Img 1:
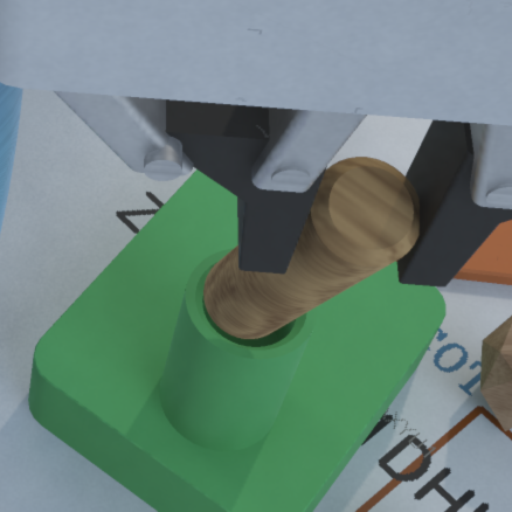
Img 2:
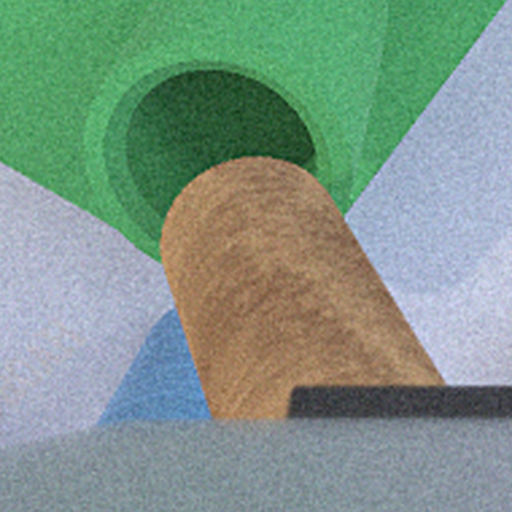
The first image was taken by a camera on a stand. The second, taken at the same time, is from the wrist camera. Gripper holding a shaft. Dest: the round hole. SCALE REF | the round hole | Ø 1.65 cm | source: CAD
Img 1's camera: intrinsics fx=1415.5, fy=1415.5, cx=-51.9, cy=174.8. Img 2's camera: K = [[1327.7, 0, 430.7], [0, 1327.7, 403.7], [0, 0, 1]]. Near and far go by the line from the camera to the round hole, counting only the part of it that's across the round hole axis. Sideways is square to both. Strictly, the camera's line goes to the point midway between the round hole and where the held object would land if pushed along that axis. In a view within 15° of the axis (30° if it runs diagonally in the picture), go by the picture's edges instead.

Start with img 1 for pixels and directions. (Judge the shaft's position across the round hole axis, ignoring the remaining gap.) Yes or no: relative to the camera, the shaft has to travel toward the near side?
No
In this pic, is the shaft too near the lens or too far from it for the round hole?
Too near
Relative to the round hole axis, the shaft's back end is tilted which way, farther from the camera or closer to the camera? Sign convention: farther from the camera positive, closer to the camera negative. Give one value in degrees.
-19
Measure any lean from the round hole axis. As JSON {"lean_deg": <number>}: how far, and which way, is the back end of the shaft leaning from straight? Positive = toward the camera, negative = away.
{"lean_deg": 19}
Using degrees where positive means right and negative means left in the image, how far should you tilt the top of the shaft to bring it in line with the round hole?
-11°
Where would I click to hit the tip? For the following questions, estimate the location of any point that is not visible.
(243, 297)
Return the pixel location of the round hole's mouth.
(251, 301)
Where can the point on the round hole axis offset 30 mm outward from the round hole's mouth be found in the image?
(285, 200)
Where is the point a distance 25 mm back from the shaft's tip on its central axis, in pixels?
(287, 266)
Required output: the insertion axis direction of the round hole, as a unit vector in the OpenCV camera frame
[-0.01, 0.60, 0.80]
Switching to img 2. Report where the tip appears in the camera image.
(248, 234)
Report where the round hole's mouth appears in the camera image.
(218, 168)
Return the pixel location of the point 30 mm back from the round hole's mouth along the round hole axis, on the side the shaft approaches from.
(134, 381)
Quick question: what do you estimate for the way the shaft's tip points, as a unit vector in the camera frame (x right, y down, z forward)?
[-0.30, -0.51, 0.80]
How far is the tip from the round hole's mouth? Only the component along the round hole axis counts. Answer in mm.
6 mm
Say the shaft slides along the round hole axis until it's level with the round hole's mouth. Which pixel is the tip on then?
(260, 195)
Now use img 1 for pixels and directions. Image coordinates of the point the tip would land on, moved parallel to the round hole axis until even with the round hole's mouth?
(237, 317)
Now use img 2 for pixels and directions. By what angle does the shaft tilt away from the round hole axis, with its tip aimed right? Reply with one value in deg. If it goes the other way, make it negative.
-17
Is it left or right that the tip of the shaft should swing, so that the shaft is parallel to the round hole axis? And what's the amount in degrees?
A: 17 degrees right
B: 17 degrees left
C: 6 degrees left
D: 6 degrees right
A
